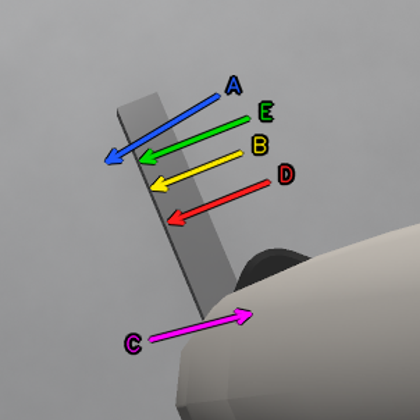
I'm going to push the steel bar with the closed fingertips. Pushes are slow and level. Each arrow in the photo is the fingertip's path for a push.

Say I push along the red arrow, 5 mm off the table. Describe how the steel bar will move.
It slides, and turns clockwise by about 20° (seen from above).
